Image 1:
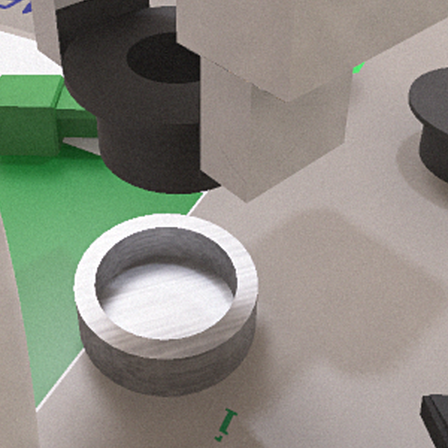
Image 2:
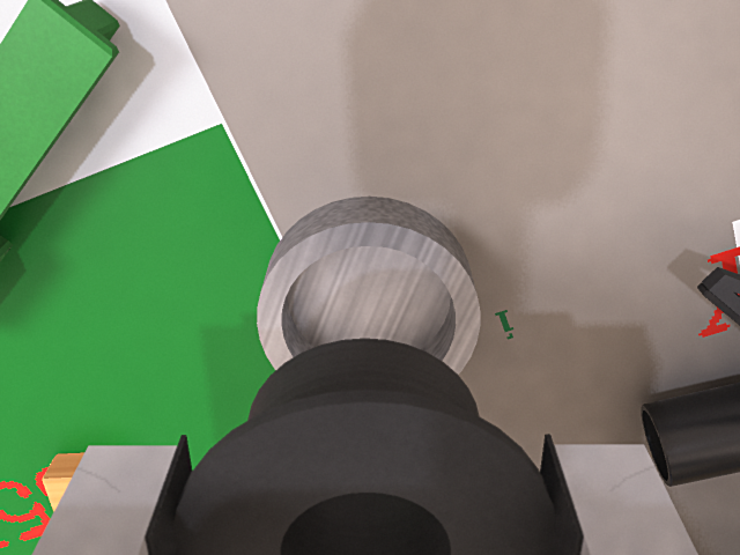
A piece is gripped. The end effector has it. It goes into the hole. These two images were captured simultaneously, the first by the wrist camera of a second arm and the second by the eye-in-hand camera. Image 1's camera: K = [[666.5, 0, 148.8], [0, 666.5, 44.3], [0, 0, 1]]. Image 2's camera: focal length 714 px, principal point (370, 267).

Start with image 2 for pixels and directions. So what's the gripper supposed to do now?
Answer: Move the piece 5 mm away from the camera. Then guide it straight in.
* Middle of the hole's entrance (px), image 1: (165, 277)
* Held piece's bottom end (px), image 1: (177, 140)
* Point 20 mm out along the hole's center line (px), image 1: (163, 211)
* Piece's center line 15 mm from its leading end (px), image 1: (176, 79)
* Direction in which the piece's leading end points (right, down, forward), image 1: [0.02, 0.87, 0.49]
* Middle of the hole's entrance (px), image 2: (368, 324)
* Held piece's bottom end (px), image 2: (364, 436)
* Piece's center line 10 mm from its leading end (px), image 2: (364, 489)
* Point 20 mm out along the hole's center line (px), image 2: (367, 390)
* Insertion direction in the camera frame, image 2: [0.01, -0.46, 0.89]
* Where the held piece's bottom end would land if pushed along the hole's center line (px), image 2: (366, 303)
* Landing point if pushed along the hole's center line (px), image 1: (180, 267)
